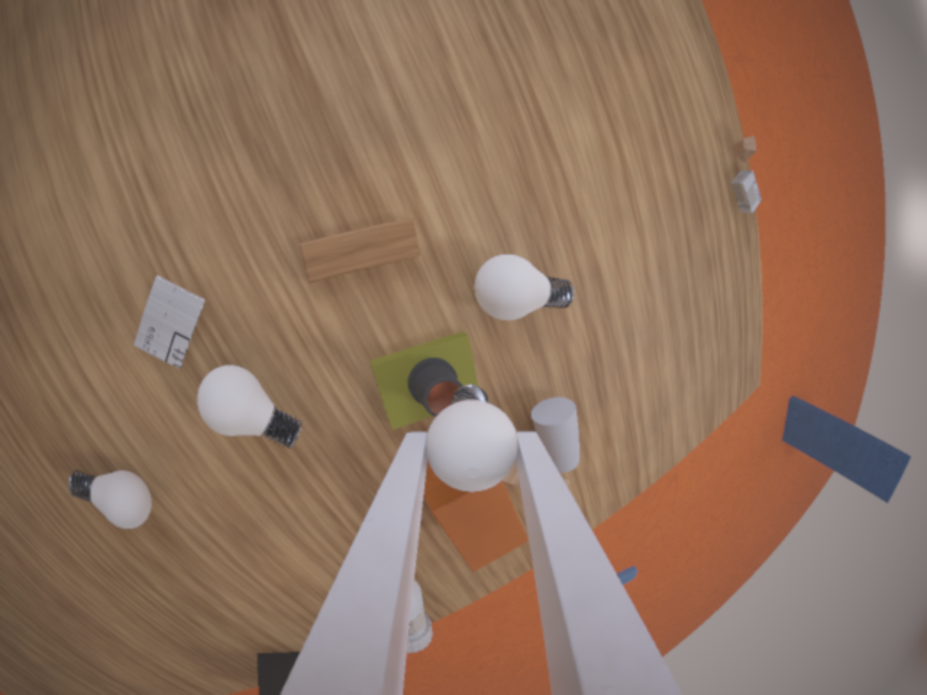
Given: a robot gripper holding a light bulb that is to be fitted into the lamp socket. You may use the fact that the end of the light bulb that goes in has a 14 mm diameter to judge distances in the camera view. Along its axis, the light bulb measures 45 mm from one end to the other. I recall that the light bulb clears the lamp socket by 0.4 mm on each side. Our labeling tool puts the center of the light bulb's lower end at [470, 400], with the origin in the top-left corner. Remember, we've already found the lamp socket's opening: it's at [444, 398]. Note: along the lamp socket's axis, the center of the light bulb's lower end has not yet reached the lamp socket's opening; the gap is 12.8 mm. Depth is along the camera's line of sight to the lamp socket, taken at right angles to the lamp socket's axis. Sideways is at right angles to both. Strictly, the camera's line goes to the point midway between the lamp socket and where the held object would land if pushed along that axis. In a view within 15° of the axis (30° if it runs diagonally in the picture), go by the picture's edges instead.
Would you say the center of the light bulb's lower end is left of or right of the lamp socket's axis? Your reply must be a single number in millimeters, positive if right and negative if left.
7.1
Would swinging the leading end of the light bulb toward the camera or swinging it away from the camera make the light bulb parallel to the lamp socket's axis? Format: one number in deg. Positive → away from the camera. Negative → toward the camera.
-12
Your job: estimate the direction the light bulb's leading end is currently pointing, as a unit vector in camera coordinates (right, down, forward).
[0.00, -0.32, 0.95]
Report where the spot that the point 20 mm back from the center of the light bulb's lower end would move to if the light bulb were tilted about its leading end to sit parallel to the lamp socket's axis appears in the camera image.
[492, 425]
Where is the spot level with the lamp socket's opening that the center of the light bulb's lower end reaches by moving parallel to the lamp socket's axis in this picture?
[458, 387]
